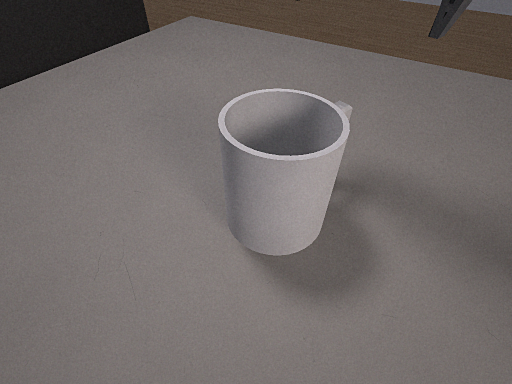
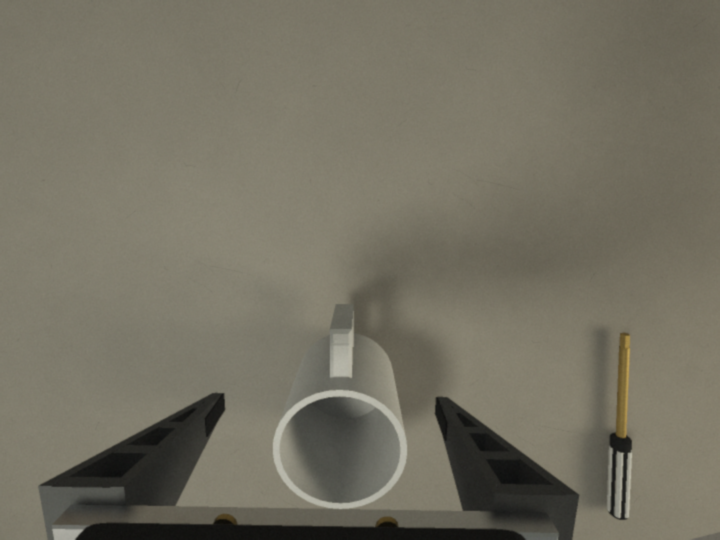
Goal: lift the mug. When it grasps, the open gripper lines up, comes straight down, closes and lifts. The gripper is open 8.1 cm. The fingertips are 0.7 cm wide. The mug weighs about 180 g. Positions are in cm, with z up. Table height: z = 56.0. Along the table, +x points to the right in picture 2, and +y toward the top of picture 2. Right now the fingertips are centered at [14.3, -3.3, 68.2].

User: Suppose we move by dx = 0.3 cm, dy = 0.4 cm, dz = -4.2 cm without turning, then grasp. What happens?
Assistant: The fingers miss it, and close on air.

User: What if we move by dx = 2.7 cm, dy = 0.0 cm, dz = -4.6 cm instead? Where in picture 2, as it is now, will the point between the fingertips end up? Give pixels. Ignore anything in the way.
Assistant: [390, 353]

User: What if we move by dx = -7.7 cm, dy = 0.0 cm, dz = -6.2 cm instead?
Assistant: [202, 340]

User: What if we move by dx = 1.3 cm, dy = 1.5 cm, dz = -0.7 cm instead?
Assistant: [363, 358]

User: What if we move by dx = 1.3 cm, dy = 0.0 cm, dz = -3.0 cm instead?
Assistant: [363, 367]

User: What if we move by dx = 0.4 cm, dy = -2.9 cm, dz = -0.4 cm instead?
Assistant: [341, 461]

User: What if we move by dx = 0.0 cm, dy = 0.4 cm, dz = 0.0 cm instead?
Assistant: [330, 393]

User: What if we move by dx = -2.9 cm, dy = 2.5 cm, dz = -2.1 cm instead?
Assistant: [267, 323]

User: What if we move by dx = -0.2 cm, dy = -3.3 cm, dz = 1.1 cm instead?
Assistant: [324, 501]
